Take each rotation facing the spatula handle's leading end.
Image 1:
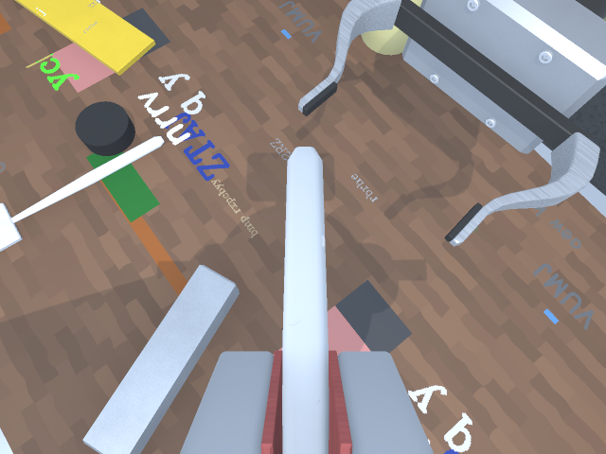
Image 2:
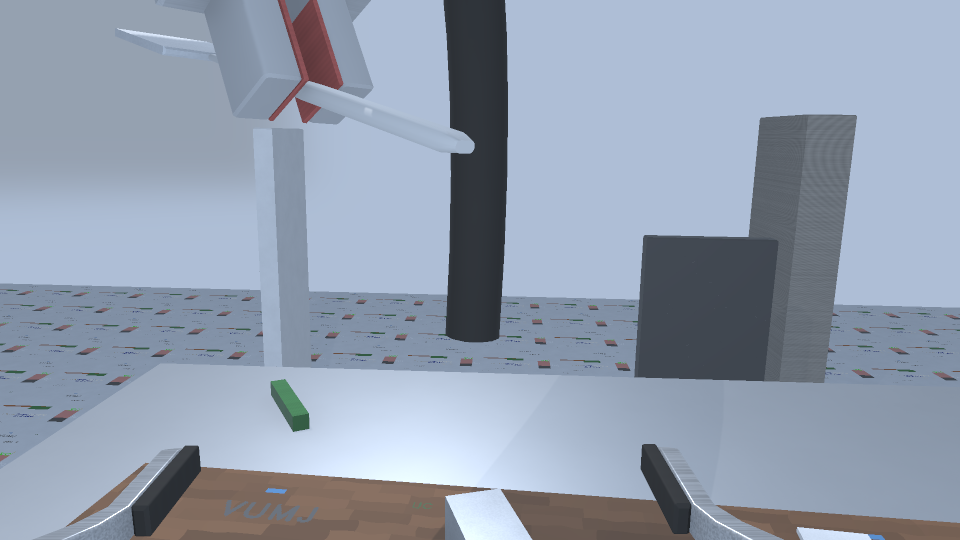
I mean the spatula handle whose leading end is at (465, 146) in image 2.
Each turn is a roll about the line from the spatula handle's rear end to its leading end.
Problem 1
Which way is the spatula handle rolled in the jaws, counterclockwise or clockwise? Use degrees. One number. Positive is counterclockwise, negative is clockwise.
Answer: 0
